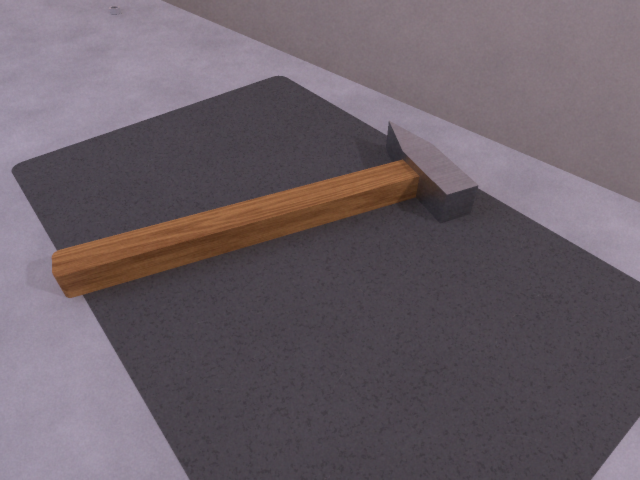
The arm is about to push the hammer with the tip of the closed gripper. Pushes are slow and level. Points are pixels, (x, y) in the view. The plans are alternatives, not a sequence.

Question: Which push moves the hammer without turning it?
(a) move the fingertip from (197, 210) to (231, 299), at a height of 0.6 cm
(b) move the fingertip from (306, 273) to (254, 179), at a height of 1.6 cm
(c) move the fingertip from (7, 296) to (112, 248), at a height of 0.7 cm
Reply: (c)

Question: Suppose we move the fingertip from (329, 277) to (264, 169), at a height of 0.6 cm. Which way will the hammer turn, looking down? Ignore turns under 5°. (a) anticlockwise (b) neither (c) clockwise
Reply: c

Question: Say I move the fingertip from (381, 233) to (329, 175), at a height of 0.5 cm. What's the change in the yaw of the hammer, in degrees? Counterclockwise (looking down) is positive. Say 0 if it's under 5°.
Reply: -43

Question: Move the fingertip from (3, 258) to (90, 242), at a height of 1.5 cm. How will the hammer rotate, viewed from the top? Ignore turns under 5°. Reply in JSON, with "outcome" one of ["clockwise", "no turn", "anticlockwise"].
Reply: {"outcome": "no turn"}

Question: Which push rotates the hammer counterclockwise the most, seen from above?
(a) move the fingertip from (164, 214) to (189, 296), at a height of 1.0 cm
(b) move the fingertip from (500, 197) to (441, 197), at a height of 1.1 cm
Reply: (a)
